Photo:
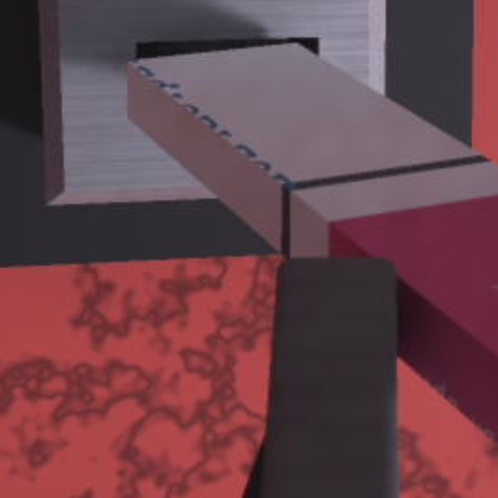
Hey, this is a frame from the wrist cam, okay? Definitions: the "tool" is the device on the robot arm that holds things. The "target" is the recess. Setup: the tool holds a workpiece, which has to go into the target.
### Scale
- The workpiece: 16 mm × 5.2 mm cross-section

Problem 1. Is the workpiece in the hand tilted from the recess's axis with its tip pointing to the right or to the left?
left
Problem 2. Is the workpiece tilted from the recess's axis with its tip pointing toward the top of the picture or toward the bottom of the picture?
up
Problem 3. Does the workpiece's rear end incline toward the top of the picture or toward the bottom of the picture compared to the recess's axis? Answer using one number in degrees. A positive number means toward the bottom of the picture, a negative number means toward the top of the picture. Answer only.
4.6
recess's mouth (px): (228, 70)
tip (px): (213, 79)
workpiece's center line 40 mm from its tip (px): (428, 235)
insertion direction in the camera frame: [-0.16, -0.20, 0.97]
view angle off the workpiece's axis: 26.9°
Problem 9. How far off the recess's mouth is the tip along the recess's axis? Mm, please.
Unclear when looking along the axis: roughly 0 to 16 mm. A side view would settle it.
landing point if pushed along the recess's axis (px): (210, 70)
